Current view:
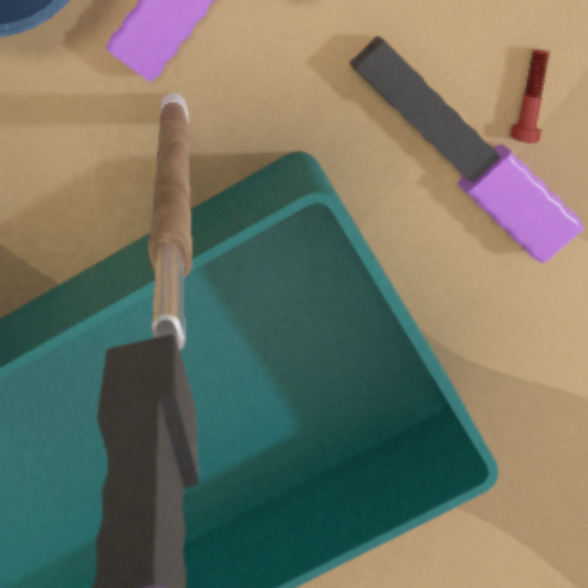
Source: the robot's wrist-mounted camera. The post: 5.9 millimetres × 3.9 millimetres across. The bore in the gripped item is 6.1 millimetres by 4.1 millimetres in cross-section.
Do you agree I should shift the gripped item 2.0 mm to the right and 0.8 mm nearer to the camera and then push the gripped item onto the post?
No. Turn the gripped item 3° anticlockwise, as seen from its tail end. Then make that move, and slide it straight on.
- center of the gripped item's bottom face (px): (150, 379)
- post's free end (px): (168, 335)
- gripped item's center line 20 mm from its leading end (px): (146, 477)
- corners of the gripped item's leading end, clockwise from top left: (104, 347), (175, 331), (196, 411), (127, 426)
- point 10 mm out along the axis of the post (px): (167, 372)
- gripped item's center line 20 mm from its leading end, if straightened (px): (145, 476)
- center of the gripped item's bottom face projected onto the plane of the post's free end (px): (153, 340)
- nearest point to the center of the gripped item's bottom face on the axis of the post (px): (167, 374)
